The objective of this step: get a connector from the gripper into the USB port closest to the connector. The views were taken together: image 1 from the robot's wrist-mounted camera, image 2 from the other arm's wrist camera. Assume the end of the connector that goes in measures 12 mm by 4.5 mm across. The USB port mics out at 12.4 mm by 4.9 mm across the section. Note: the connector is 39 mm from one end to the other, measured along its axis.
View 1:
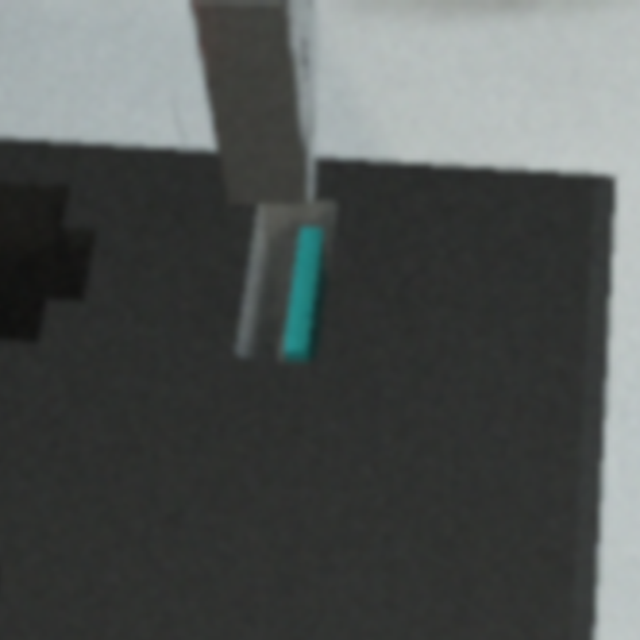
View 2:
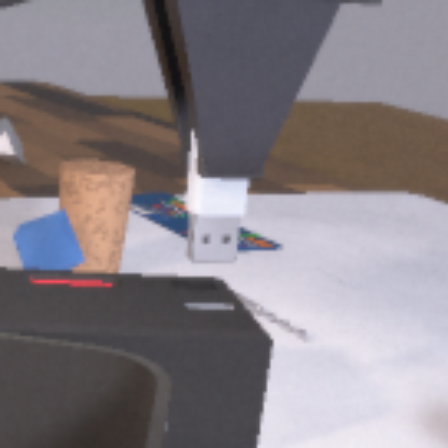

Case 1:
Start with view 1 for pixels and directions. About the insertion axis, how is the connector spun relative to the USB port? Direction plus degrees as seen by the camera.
CCW 4.5°
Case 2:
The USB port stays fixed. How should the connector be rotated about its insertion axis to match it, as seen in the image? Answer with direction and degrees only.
clockwise 4.5 degrees
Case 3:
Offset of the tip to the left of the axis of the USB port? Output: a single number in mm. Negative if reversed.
0
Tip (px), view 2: (211, 259)
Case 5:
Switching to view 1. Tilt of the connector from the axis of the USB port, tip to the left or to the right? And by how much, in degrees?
Right, 0.4°
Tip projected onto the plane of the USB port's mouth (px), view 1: (295, 295)
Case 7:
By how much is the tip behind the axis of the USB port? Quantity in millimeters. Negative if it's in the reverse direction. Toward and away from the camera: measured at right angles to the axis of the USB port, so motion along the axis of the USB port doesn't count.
-1
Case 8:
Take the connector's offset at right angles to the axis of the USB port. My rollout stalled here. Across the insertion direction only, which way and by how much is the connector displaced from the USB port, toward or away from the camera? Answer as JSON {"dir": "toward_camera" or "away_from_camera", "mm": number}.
{"dir": "toward_camera", "mm": 1}
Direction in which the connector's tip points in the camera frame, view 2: [-0.06, 0.97, 0.22]
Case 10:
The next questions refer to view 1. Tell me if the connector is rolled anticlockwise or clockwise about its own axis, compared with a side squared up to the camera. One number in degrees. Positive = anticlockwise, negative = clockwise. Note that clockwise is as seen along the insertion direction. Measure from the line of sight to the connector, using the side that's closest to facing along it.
-7.9
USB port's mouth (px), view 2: (209, 306)
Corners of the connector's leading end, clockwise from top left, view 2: (185, 256), (230, 256), (236, 261), (191, 261)
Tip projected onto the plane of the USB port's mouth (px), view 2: (205, 306)
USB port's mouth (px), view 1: (287, 277)
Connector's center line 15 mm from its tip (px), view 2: (216, 200)
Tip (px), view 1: (273, 115)
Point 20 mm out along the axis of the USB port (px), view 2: (219, 230)
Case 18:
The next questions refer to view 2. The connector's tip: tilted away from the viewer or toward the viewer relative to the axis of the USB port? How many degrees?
Away, 0.4°
